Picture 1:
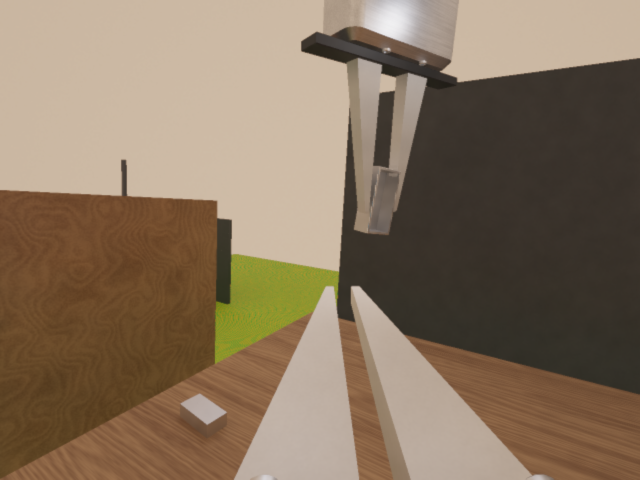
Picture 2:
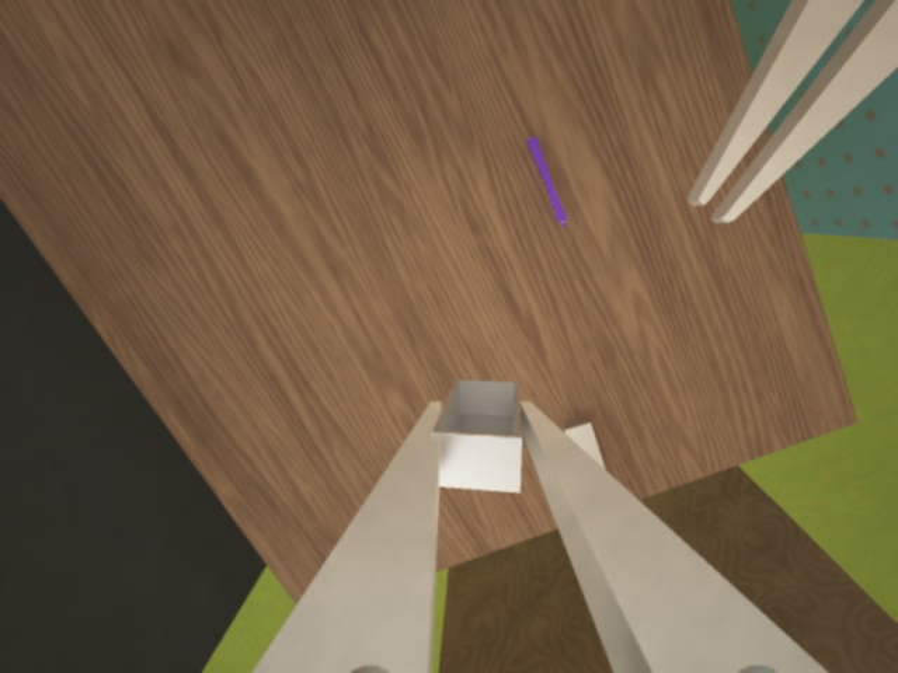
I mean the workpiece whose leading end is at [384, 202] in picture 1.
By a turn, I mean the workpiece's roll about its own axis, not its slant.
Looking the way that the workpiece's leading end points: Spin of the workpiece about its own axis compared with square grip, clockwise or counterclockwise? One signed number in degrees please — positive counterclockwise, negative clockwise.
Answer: +8

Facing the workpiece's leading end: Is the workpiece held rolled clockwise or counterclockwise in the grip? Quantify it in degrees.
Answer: 8° clockwise
